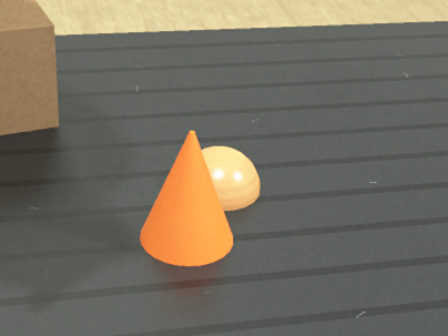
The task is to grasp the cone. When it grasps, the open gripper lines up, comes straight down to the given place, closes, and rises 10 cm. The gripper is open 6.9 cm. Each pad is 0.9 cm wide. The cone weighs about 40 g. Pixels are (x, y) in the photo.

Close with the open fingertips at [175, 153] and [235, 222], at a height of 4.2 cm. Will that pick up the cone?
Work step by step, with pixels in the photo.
Way in: clear.
The fingers overlap it by 2.3 cm from their tips.
Width at the pads: 1.8 cm
Once gripped, the pads press on it about 20° from head-on.
Weight: about 40 g
Center of mass: [188, 211], 0.1 cm horizontally from the middle of where it's gripped
The pads can hold that.
Answer: Yes
